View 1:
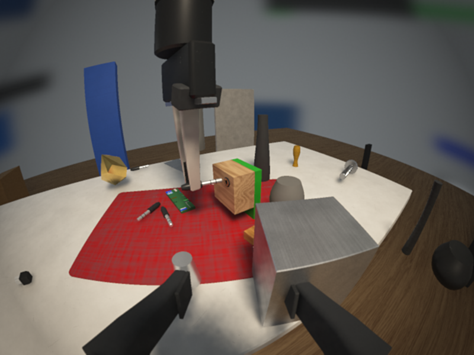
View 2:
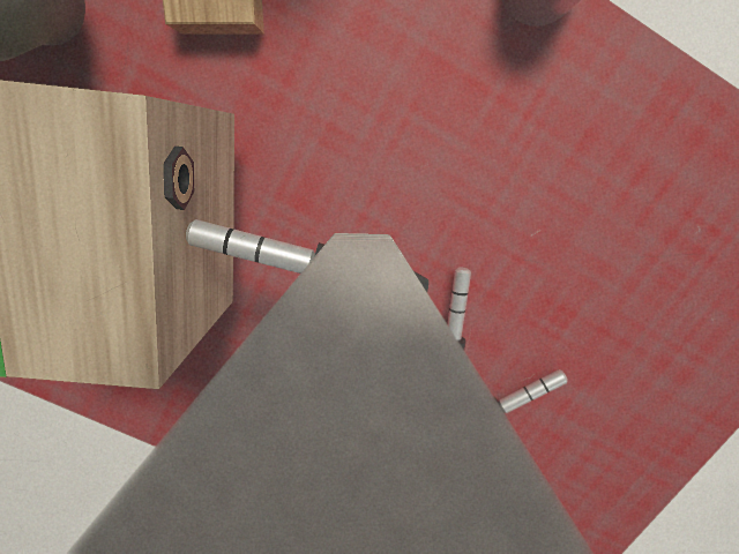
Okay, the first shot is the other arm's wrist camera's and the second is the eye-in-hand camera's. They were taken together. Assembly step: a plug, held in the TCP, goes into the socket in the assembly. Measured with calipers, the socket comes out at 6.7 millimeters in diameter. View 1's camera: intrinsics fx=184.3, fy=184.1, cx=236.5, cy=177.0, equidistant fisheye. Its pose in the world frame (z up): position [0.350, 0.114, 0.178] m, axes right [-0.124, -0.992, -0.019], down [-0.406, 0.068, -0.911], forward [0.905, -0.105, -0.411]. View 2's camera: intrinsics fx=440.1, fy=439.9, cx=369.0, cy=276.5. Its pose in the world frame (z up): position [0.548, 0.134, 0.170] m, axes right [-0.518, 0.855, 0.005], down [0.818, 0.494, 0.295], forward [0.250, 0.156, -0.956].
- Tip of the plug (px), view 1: (221, 180)
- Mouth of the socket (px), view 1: (226, 182)
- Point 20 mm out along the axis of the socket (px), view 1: (213, 185)
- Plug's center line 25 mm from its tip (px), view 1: (204, 183)
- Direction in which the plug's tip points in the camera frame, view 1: [0.92, -0.18, 0.35]
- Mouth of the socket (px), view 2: (183, 179)
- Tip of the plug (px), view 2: (189, 231)
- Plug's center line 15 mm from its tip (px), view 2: (252, 247)
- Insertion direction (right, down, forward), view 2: [-1.00, -0.09, -0.03]
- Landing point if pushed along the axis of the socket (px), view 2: (187, 231)
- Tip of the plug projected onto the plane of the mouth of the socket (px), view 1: (222, 180)
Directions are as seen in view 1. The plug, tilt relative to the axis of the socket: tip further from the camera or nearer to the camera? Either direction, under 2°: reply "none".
Nearer
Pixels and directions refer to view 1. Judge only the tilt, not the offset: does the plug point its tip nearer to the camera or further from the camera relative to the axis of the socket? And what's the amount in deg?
Nearer, 9°
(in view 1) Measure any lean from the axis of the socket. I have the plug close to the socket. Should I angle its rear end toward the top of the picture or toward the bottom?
Bottom
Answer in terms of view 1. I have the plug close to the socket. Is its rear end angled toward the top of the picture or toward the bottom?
Top
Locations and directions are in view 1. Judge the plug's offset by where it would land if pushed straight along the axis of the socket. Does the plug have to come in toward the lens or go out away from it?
in
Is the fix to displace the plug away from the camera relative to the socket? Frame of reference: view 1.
No
